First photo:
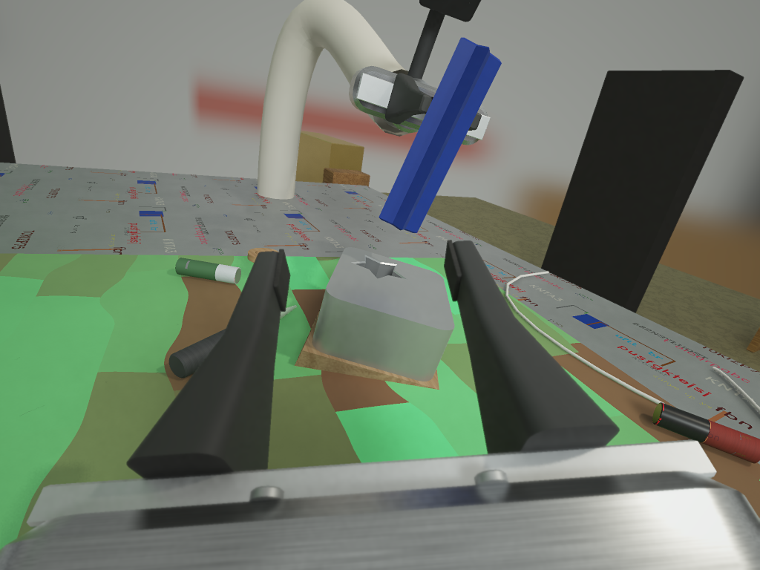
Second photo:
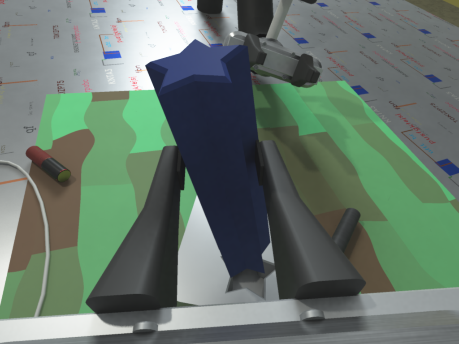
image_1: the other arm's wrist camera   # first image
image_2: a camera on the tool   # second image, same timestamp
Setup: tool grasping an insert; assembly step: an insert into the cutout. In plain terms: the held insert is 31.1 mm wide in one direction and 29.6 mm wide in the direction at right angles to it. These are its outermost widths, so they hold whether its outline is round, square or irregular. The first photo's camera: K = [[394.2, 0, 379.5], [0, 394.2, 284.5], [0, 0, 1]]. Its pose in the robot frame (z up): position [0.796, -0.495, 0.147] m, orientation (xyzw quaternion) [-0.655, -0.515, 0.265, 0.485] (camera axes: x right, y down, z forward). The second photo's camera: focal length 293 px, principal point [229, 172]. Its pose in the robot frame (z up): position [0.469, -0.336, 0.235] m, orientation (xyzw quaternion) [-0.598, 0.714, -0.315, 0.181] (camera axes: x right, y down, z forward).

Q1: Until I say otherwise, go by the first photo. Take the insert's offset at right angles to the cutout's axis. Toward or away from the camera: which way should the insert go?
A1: Toward the camera
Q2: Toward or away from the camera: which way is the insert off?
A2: Away from the camera
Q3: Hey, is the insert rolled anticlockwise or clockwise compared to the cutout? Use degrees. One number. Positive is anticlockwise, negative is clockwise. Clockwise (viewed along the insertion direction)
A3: +14
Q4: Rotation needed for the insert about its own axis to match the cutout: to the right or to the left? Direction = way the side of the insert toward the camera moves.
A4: left
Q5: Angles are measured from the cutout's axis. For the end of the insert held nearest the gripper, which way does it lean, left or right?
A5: right
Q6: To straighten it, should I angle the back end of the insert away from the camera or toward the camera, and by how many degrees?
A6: Toward the camera, 4 degrees
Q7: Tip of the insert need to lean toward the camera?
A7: No
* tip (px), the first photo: [396, 224]
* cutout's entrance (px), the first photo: [379, 267]
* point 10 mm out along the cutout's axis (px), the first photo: [383, 255]
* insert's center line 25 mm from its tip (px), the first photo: [411, 192]
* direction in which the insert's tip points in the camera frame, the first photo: [-0.42, 0.85, 0.32]
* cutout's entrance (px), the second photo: [248, 270]
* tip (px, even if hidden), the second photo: [245, 254]
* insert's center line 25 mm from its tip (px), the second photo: [239, 233]
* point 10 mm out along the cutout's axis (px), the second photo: [249, 263]
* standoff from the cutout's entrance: 33 mm
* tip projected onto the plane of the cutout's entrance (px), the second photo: [244, 278]
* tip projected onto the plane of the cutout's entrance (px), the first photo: [382, 265]
